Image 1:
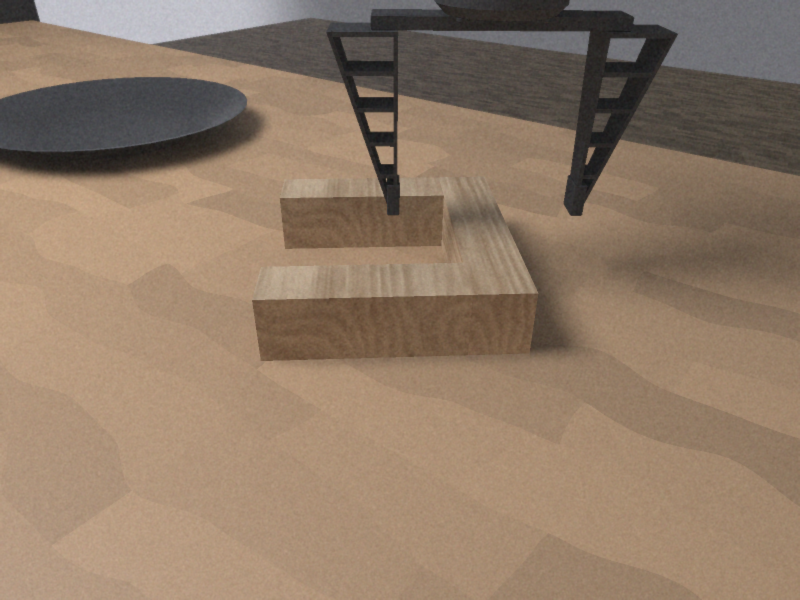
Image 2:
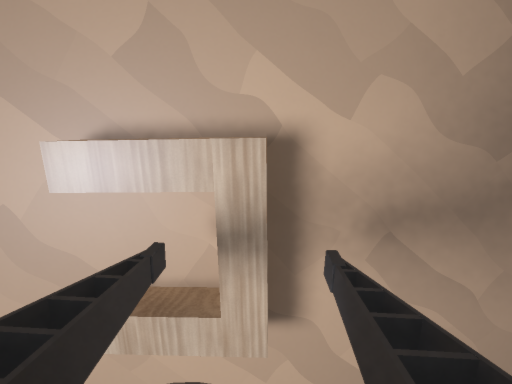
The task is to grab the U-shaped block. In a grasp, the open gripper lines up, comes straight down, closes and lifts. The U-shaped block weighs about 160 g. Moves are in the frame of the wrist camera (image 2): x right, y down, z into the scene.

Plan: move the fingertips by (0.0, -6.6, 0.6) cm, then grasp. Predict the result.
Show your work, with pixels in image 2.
Open fingertips: (169, 132) and (320, 136)
Their height above the table: 1.7 cm
Way in: a finger hits the U-shaped block at (148, 145).
Answer: A finger hits the U-shaped block on the way in.
